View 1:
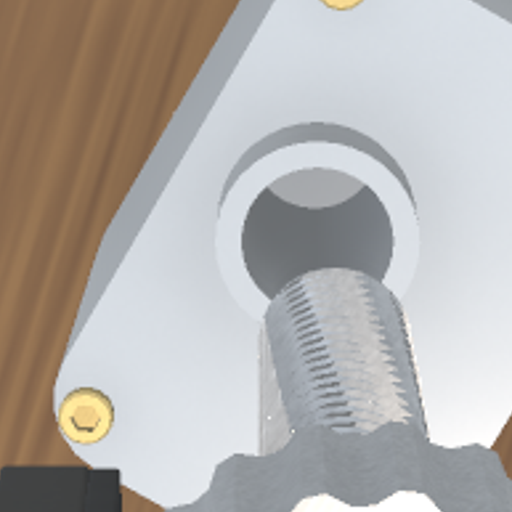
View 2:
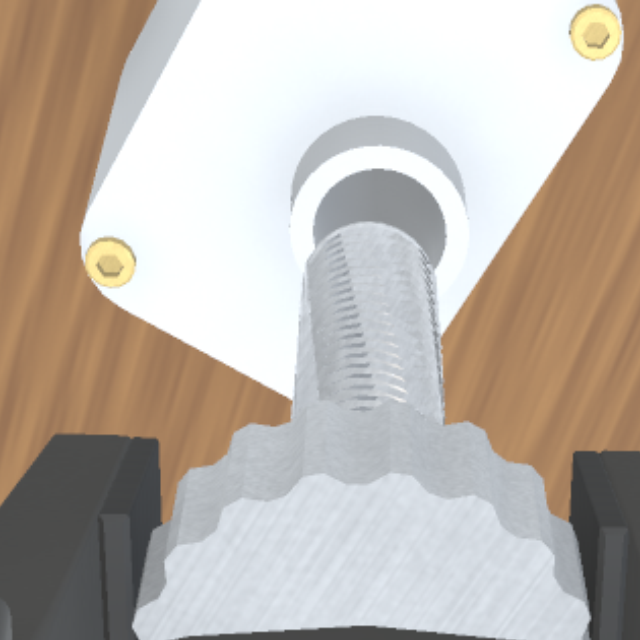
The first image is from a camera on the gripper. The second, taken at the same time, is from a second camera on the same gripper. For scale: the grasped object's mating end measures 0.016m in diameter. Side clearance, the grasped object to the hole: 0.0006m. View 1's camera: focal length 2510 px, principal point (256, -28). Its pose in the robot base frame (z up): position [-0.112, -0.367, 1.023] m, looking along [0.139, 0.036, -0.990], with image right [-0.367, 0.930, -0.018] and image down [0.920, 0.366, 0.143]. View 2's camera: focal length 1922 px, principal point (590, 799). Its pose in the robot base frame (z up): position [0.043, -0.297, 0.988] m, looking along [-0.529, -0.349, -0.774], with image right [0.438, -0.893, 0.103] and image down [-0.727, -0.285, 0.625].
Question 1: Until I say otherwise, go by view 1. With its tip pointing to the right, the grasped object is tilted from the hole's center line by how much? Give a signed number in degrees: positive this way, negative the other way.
-1
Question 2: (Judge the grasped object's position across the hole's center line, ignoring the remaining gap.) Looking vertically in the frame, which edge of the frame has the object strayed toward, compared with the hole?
The bottom edge
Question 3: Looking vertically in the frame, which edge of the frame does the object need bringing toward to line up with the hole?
The top edge
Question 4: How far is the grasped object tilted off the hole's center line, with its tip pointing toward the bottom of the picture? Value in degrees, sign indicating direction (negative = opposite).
-2
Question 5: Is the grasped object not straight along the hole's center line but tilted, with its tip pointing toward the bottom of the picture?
no
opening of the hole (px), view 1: (317, 242)
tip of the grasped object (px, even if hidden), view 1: (334, 337)
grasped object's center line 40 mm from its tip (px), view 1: (348, 486)
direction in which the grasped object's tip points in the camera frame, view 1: [0.00, -0.19, 0.98]
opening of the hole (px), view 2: (380, 234)
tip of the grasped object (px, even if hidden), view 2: (370, 283)
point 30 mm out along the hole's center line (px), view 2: (384, 335)
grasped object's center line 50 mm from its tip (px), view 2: (368, 475)
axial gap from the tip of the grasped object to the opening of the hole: 2.44 cm
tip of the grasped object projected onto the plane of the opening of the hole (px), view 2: (367, 204)
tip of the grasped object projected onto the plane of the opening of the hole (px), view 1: (331, 275)
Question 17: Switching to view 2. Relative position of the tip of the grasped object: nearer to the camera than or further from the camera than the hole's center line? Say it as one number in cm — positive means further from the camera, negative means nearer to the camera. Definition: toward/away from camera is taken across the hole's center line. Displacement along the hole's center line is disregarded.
-0.40
